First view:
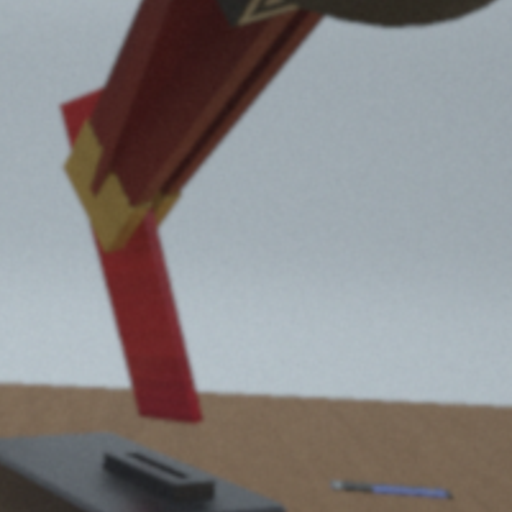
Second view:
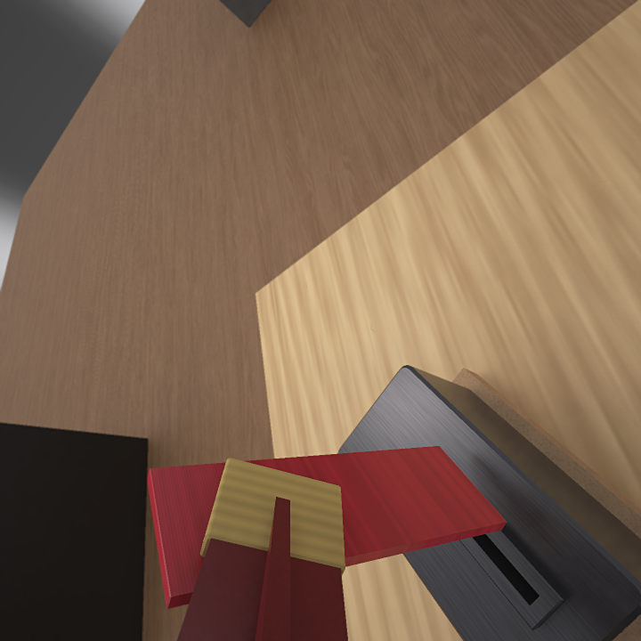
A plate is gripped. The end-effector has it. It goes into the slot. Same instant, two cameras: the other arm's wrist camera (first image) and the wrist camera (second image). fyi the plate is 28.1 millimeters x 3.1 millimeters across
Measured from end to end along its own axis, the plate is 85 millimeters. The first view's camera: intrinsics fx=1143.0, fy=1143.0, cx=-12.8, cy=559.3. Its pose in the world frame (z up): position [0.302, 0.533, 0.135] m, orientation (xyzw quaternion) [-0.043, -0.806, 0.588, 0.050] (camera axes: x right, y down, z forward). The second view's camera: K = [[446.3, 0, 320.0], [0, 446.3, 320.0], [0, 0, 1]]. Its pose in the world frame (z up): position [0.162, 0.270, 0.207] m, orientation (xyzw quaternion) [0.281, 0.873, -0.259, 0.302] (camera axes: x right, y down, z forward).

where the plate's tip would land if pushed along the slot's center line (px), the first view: (167, 451)
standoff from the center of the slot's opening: 8.9 mm
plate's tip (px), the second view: (468, 484)
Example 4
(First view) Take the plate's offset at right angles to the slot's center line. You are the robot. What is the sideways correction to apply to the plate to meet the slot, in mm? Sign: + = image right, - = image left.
-2.5 mm
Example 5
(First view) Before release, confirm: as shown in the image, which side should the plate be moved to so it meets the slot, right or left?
Left
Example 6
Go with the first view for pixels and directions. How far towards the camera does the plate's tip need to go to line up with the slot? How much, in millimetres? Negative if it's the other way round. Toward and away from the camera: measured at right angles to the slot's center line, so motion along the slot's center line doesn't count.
17.3
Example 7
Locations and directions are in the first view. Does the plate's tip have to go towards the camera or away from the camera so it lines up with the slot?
towards
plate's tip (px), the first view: (170, 419)
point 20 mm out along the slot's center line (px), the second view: (459, 557)
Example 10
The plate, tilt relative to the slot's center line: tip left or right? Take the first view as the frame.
right
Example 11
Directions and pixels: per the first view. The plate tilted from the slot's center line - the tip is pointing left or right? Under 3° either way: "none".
right
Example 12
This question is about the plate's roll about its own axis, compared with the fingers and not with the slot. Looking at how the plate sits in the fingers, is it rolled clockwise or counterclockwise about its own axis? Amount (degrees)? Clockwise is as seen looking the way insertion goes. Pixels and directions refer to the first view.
0°
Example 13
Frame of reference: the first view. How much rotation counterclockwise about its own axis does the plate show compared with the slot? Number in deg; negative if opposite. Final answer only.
2
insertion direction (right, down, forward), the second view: [0.67, 0.28, 0.68]
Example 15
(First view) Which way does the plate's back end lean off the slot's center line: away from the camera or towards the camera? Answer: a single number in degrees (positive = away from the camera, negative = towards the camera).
-4
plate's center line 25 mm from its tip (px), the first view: (147, 328)
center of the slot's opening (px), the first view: (157, 465)
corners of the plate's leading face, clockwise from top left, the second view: (439, 445), (507, 521), (501, 530), (435, 453)
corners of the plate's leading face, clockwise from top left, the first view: (139, 417), (148, 413), (204, 421), (194, 425)
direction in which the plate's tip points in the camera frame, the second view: [0.85, 0.09, 0.51]
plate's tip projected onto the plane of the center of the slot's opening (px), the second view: (481, 485)
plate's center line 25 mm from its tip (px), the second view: (401, 494)
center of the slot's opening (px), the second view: (492, 551)
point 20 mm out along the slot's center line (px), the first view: (163, 387)
